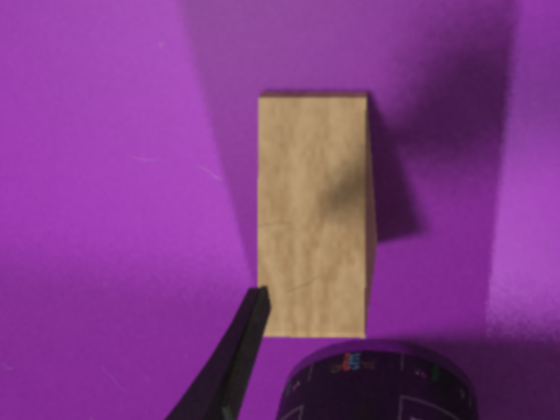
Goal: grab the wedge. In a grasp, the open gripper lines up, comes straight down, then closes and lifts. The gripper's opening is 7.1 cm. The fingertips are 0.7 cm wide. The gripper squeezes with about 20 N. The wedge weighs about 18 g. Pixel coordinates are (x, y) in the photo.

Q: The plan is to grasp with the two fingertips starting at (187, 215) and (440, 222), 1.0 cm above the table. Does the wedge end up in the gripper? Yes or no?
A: Yes
